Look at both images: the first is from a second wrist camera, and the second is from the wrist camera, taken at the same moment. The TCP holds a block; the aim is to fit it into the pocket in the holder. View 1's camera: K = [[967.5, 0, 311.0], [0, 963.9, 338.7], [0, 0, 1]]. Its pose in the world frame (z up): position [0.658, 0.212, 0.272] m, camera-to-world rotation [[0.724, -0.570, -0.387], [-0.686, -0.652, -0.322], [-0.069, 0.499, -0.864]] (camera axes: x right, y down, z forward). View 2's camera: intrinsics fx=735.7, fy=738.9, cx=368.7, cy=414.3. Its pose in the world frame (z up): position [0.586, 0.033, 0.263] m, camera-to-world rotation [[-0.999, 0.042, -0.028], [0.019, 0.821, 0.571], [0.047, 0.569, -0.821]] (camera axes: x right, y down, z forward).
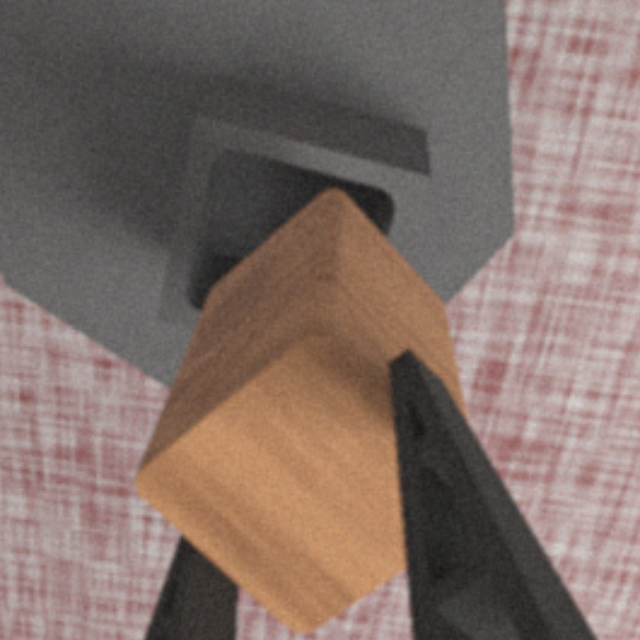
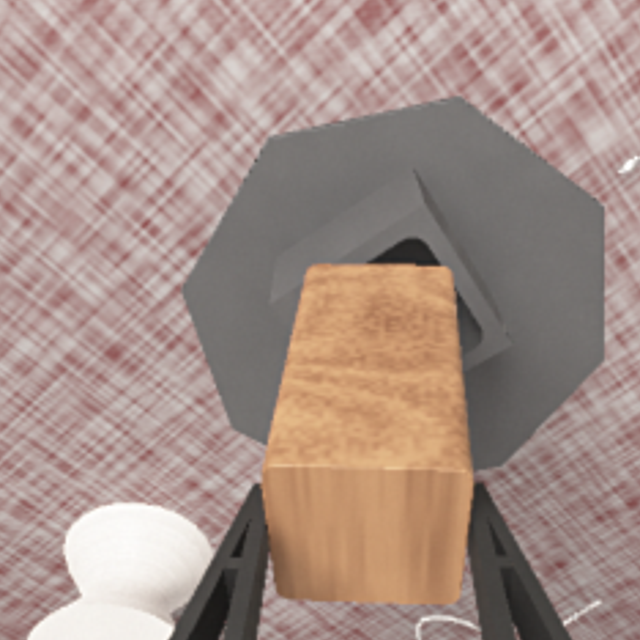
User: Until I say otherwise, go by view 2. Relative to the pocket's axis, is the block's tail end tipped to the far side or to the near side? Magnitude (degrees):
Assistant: 3 degrees to the far side

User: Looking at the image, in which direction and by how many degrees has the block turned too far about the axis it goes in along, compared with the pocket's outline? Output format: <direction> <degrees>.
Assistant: clockwise 33

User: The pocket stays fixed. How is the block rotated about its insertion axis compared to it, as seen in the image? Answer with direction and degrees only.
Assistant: clockwise 33 degrees

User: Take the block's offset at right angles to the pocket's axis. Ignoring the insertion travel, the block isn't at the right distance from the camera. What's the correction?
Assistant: Move it farther from the camera.

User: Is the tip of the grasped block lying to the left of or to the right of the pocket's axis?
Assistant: Left

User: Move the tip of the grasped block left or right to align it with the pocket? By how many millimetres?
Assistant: 5.0 mm right

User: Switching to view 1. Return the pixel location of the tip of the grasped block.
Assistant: (327, 303)

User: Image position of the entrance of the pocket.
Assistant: (286, 252)

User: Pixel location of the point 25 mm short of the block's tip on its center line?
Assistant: (323, 345)

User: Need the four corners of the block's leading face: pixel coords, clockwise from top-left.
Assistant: (203, 295), (334, 181), (451, 311), (320, 412)

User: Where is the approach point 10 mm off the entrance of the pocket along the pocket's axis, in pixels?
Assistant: (283, 269)

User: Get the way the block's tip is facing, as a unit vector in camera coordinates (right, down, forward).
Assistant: [0.05, -0.40, 0.91]

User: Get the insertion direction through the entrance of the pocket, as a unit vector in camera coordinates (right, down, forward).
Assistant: [0.07, -0.50, 0.86]

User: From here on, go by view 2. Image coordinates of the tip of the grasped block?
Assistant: (379, 328)

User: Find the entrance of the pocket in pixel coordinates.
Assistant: (394, 324)

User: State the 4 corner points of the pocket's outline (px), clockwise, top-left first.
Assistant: (294, 308), (418, 229), (489, 340), (373, 406)

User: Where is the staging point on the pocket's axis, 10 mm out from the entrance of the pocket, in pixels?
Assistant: (396, 339)

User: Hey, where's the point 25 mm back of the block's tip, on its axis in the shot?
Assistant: (376, 377)

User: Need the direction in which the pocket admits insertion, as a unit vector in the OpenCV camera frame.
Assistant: [-0.05, -0.57, 0.82]

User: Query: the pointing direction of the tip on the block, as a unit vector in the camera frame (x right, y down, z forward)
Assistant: [0.04, -0.62, 0.78]

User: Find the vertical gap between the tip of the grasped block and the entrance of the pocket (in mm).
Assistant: 21.5

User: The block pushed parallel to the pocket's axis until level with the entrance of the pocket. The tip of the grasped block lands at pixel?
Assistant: (375, 297)

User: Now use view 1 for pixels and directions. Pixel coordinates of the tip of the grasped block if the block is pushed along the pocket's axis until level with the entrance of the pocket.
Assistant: (331, 265)
